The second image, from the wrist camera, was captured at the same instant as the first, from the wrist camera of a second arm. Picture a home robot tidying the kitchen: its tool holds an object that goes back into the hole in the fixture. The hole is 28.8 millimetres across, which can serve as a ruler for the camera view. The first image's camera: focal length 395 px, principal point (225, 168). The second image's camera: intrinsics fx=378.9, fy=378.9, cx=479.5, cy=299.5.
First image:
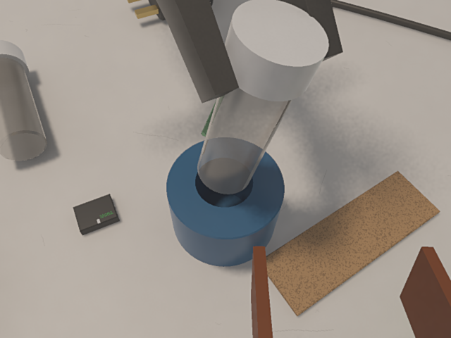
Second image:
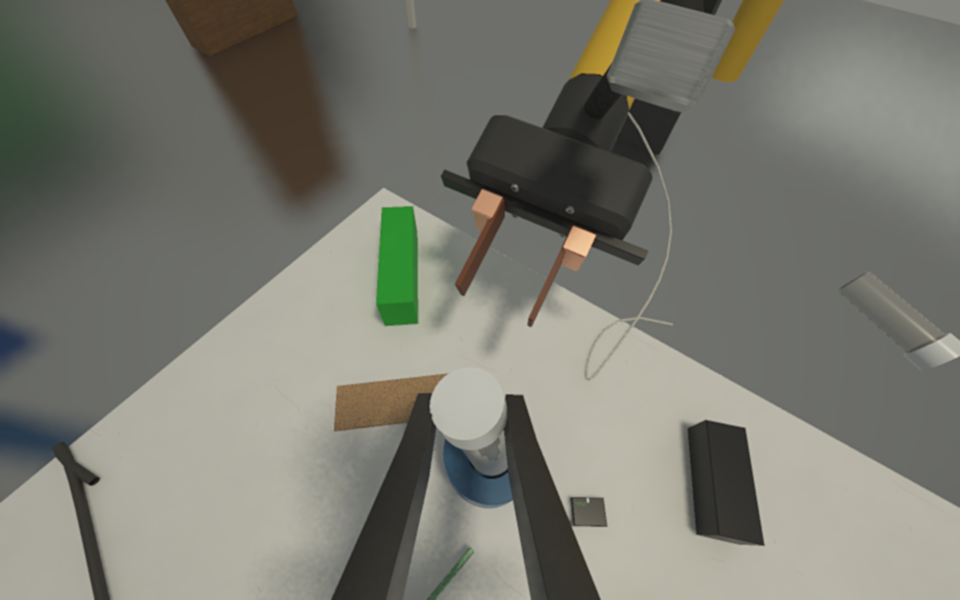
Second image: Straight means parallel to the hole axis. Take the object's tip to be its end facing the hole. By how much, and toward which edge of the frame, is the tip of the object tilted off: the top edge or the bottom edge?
4.4° toward the bottom edge
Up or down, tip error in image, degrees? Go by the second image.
Down 4.4°
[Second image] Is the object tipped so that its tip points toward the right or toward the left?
Its tip points toward the right.
